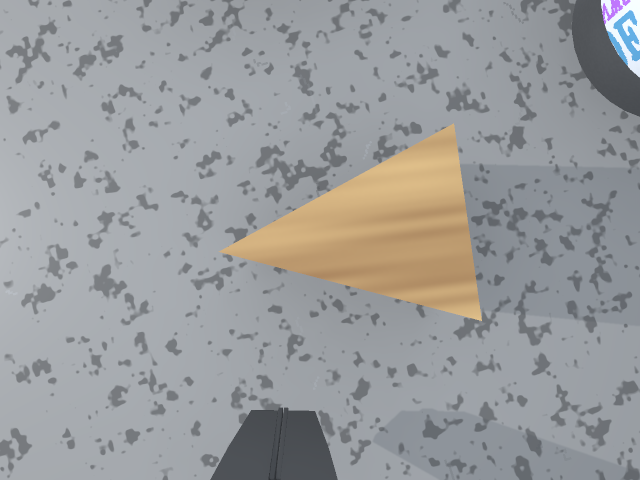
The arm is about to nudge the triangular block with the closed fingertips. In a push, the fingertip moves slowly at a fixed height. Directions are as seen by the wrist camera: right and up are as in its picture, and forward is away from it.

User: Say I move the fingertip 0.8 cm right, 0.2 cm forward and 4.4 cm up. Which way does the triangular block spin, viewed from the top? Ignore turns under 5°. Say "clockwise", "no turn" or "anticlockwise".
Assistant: clockwise

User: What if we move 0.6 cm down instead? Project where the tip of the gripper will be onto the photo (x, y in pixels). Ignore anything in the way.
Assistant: [284, 449]
